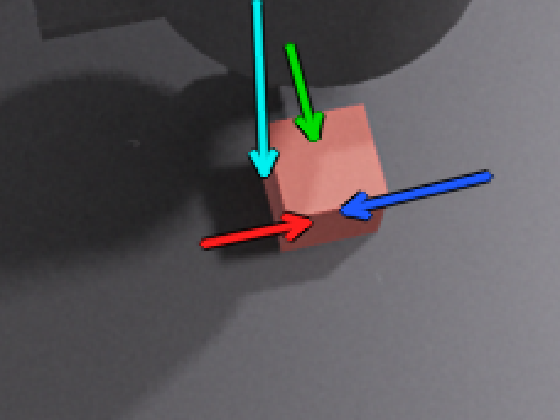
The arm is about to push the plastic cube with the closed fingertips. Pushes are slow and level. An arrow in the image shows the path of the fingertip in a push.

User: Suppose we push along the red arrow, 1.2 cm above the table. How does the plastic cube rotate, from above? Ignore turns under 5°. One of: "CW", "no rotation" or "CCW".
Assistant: CCW
